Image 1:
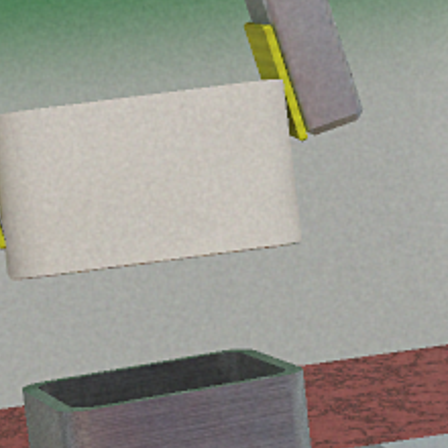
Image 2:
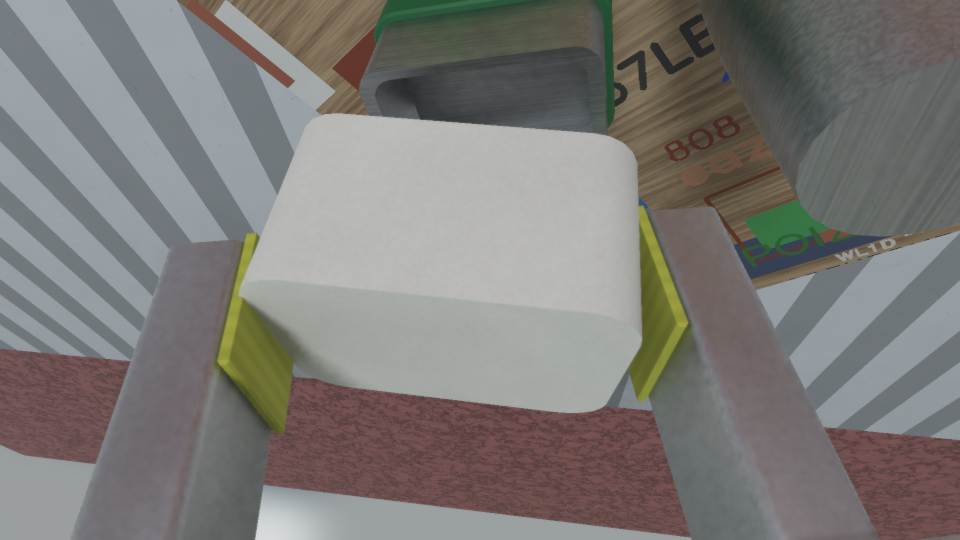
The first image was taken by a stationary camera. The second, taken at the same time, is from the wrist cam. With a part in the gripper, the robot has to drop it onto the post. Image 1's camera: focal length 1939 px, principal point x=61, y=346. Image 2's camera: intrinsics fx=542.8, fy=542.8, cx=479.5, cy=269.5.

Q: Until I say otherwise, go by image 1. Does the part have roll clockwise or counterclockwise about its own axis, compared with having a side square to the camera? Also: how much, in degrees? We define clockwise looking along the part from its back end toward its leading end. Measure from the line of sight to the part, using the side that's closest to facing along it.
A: counterclockwise, 5 degrees
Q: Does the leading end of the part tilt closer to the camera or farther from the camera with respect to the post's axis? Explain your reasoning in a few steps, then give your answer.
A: If it were straight, the part would be seen about 83° from end-on
It's seen about 88° from end-on
Its back end leans 88 - 83 = 5° farther from the camera, so its leading end points closer to the camera
=> closer
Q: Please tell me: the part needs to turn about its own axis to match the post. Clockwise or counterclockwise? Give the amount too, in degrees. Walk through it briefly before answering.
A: Across its leading end, its midline runs from x=8, y=277 to x=291, y=240
Matched to the post, that would run from x=12, y=278 to x=283, y=240
So it's rolled about 12° clockwise
=> counterclockwise, 12 degrees
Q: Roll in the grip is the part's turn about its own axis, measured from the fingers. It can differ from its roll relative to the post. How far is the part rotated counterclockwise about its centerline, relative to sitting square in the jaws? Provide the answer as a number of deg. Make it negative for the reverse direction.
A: 1
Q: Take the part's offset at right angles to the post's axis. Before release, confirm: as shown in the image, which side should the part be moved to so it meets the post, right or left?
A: Left
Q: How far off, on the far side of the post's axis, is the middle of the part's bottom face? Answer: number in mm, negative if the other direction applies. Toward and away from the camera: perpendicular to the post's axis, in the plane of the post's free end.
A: -3.2
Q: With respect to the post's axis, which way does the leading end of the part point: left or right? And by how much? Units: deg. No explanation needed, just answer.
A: 0 degrees
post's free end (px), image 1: x=159, y=378
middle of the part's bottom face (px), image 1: x=150, y=259
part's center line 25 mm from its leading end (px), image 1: x=134, y=128
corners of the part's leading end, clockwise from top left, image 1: x=6, y=273, x=274, y=239, x=309, y=242, x=11, y=281
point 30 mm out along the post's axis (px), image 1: x=141, y=225
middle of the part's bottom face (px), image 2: x=469, y=205
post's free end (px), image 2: x=488, y=133
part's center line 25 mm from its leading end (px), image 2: x=447, y=329
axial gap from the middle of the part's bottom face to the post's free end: 23.9 mm
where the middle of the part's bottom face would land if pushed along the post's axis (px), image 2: x=485, y=121
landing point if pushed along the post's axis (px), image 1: x=164, y=381
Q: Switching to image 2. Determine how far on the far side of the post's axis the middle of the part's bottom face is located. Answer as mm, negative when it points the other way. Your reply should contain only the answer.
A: -3.1
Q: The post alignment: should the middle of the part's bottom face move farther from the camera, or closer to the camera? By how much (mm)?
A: farther, 3.1 mm
